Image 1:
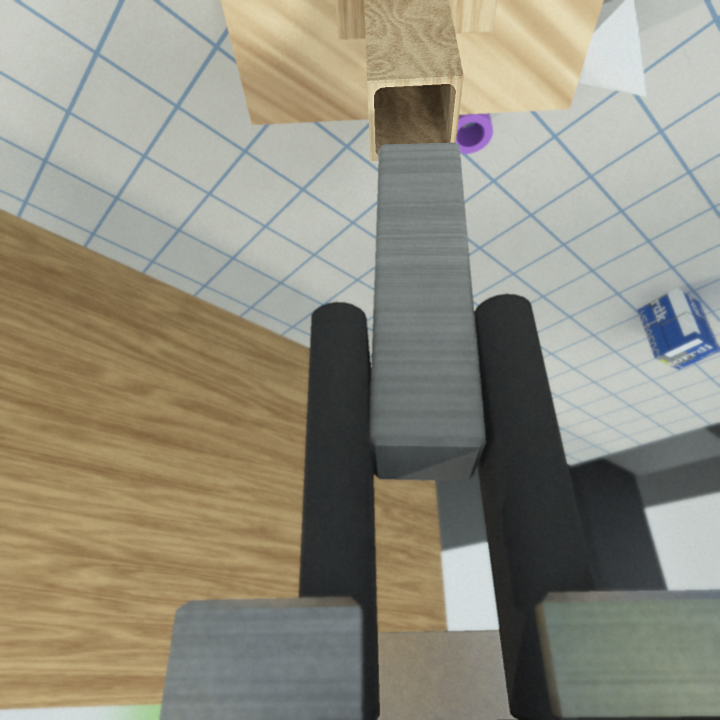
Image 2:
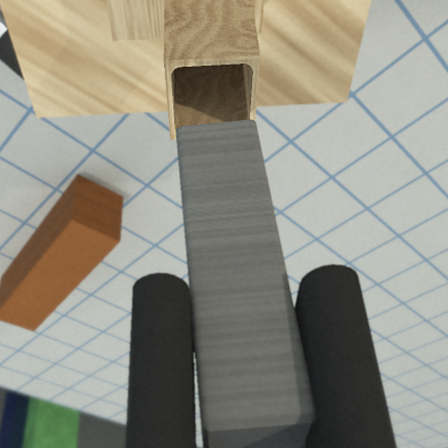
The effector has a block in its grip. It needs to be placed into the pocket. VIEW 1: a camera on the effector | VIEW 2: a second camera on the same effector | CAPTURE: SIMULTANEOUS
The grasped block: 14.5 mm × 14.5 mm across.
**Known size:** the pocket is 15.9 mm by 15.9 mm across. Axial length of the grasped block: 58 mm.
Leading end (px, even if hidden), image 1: x=418, y=173
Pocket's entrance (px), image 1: x=413, y=123
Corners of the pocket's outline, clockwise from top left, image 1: x=373, y=87, x=456, y=83, x=449, y=154, x=375, y=157
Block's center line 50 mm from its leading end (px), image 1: x=423, y=412
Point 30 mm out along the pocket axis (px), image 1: x=424, y=229
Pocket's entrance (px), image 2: x=212, y=101
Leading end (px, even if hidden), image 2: x=215, y=152
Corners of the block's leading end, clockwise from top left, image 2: x=179, y=127, x=251, y=120, x=248, y=175, x=184, y=181
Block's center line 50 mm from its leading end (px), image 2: x=249, y=393
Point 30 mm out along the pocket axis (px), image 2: x=218, y=210
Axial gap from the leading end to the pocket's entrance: 15.3 mm
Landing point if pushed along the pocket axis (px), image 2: x=212, y=101
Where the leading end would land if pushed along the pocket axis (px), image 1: x=412, y=123
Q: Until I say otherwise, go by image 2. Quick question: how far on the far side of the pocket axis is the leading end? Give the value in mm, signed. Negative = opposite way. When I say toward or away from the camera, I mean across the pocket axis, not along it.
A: -0.1
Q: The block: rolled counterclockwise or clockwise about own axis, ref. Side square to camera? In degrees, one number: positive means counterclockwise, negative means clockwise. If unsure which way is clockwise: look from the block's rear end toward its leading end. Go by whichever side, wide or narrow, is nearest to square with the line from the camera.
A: -6
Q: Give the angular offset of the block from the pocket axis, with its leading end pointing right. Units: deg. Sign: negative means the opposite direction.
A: -3
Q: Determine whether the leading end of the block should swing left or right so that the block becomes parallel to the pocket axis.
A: Right
